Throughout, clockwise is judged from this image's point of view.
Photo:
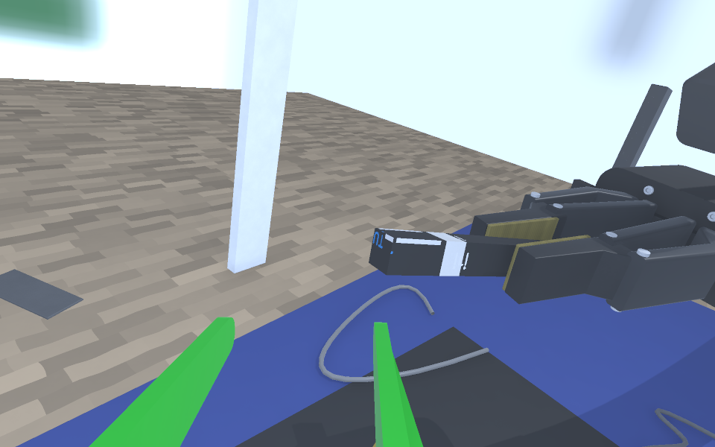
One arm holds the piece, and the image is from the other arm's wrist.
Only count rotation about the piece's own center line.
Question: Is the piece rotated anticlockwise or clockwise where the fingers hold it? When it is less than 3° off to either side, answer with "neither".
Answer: Anticlockwise
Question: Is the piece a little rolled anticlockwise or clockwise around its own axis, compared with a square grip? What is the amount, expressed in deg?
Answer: Anticlockwise, 13°
